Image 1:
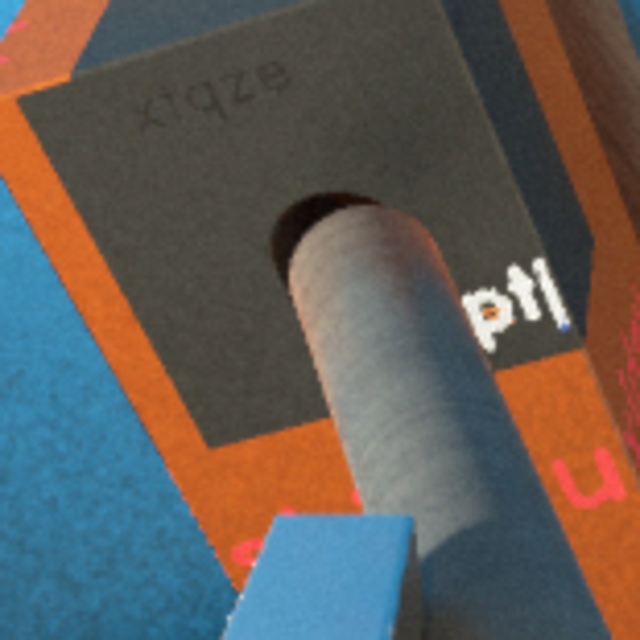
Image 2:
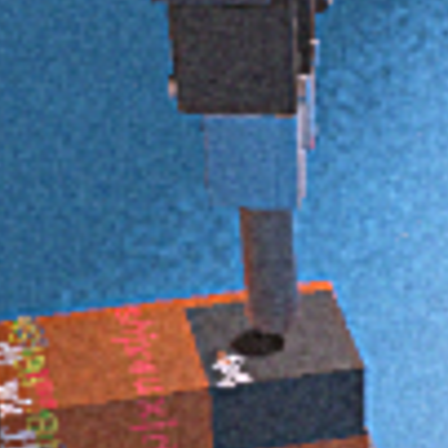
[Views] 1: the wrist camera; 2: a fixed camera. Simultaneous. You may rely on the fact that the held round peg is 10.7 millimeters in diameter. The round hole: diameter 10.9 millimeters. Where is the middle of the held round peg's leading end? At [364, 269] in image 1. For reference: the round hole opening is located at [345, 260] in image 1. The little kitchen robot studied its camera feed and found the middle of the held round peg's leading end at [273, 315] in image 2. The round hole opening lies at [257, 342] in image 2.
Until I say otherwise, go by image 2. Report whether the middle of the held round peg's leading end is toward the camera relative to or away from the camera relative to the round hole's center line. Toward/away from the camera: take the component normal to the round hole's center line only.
toward
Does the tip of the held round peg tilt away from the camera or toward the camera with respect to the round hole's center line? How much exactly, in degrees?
away, 17 deg
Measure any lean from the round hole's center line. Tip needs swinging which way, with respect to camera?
Toward the camera.
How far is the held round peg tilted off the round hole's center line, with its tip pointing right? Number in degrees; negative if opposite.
1
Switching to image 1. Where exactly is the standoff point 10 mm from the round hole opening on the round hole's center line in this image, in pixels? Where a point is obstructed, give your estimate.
[326, 329]
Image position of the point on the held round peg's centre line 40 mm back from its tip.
[488, 589]
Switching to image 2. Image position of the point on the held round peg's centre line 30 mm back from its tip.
[266, 216]
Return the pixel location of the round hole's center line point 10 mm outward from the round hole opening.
[255, 301]
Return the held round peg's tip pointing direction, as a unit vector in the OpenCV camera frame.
[0.01, 0.62, 0.79]
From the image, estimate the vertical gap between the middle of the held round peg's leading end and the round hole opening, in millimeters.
8.5 mm
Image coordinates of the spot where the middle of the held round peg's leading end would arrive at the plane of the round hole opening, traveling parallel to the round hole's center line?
[275, 350]
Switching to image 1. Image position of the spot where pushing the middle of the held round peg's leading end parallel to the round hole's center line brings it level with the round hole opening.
[378, 212]
